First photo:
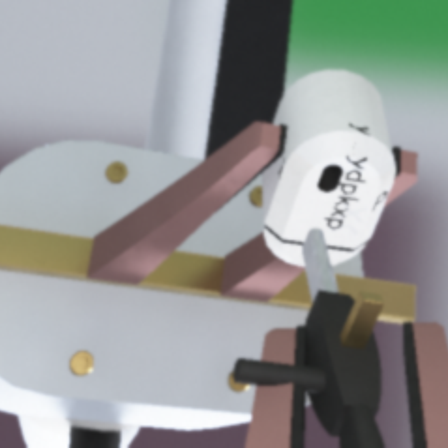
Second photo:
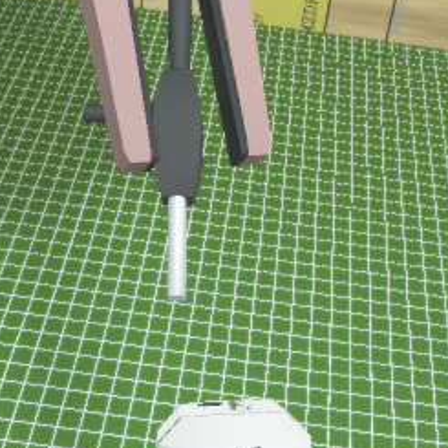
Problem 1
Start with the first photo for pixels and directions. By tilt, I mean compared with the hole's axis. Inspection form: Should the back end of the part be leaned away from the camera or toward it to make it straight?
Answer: The back end should be leaned 6.6° away from the camera.

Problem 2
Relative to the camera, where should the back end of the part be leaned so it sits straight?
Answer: Away from the camera

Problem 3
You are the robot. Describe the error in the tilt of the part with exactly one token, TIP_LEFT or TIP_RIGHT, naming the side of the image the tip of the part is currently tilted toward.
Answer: TIP_LEFT

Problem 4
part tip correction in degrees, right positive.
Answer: 5.1

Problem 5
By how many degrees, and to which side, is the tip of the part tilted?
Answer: 5.1° to the left

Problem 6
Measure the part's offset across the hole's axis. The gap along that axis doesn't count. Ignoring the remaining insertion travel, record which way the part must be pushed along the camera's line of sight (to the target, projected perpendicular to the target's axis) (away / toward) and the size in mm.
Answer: Away, 1.3 mm

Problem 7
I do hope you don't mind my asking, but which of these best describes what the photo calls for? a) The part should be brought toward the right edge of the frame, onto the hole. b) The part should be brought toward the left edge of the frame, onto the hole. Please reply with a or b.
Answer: a

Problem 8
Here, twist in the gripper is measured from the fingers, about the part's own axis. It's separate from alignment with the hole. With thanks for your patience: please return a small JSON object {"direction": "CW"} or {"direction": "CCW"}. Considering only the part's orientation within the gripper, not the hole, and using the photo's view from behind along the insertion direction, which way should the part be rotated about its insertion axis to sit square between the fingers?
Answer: {"direction": "CCW"}

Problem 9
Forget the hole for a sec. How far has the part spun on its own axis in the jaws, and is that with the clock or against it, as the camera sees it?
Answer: 21.9 degrees with the clock
